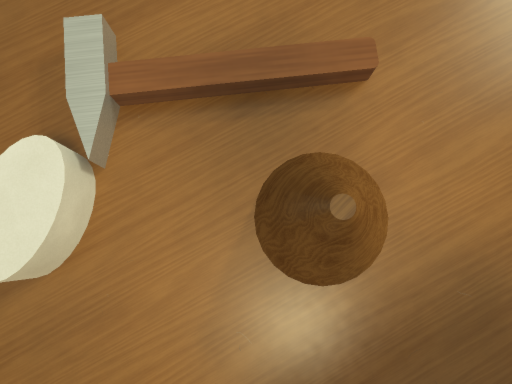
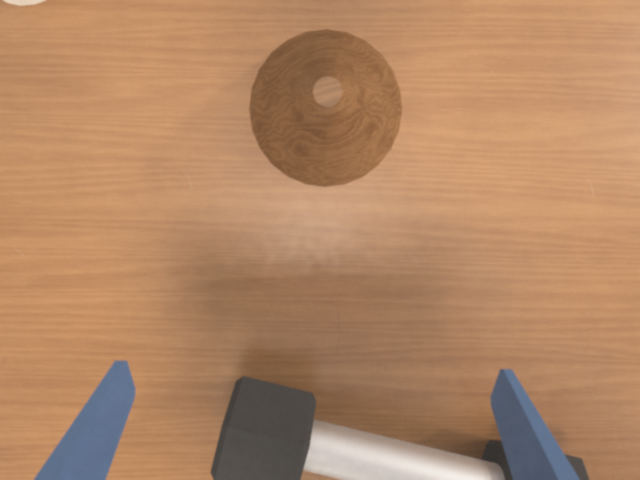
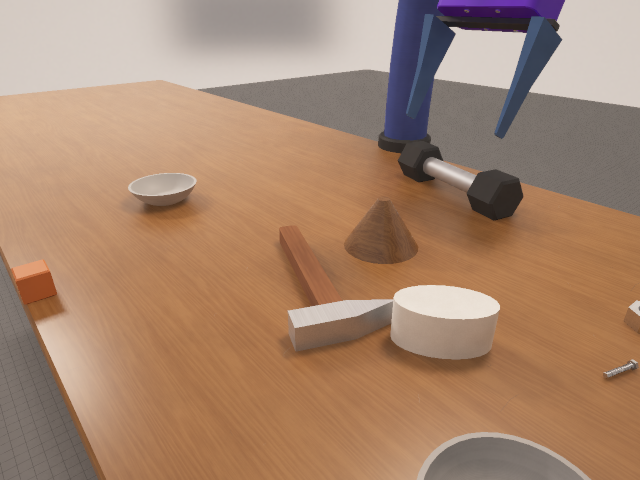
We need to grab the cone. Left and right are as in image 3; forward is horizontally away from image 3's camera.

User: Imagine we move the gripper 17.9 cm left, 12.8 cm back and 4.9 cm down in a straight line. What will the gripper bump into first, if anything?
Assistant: Nothing
